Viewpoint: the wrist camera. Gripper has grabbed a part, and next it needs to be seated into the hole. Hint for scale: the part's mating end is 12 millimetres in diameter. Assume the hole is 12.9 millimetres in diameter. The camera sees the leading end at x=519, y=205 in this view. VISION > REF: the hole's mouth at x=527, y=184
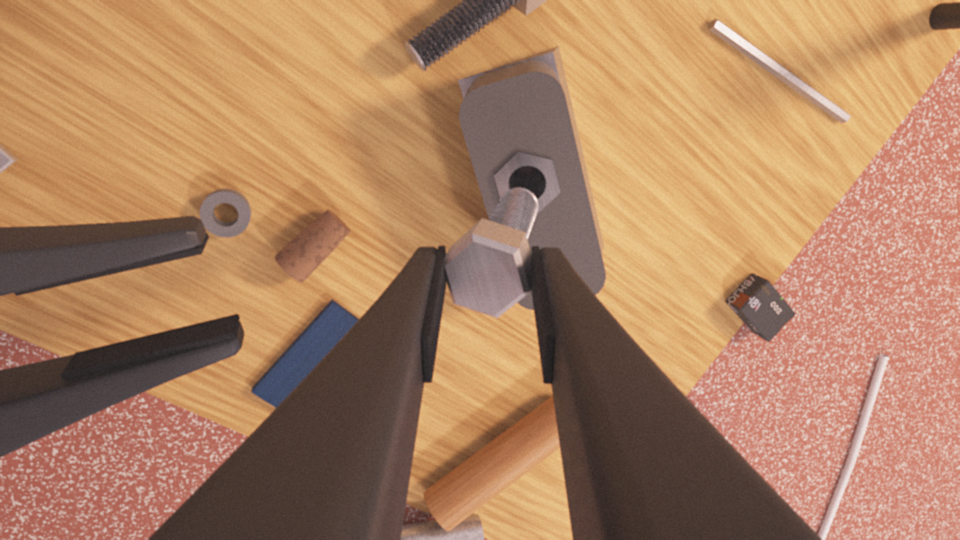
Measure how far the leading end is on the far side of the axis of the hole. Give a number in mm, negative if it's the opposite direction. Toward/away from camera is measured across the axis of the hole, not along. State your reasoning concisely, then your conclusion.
Leading end at x=519, y=205, hole at x=527, y=184
Gap along the axis ≈ 25.8 mm
Pushed straight in, it lands at x=518, y=181
Its miss has a component of 3.6 px towards the camera
Scale that way ≈ 2.84 px/mm
Offset = 3.6 / 2.84 = 1.3 mm
So: -1.3

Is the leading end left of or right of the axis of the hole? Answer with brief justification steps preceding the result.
Leading end at x=519, y=205, hole at x=527, y=184
Gap along the axis ≈ 25.8 mm
Pushed straight in, it lands at x=518, y=181
Its miss has a component of 8.2 px left
Scale that way ≈ 2.95 px/mm
Offset = 8.2 / 2.95 = 2.8 mm
So: left

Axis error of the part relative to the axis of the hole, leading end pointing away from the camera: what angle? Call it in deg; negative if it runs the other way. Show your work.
Leading end at x=519, y=205
50 mm back along its center line: x=486, y=274
If it were straight, that would be at x=520, y=276
The difference has a component of 2.6 px towards the camera
At about 3.94 px/mm, that's 2.6 / 3.94 = 0.7 mm
Its tail end leans asin(0.7 / 50) = 1° that way, so its leading end points away from the camera
So: 1

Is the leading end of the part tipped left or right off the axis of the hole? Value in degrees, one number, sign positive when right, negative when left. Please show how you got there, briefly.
Leading end at x=519, y=205
50 mm back along its center line: x=486, y=274
If it were straight, that would be at x=520, y=276
The difference has a component of 34.0 px left
At about 4.35 px/mm, that's 34.0 / 4.35 = 7.8 mm
Its tail end leans asin(7.8 / 50) = 9° that way, so its leading end points right
So: 9

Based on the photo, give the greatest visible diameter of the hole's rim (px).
38 px

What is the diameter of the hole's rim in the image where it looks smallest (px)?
36 px

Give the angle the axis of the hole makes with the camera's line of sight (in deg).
17°

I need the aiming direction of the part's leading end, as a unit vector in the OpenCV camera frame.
[0.21, -0.41, 0.89]
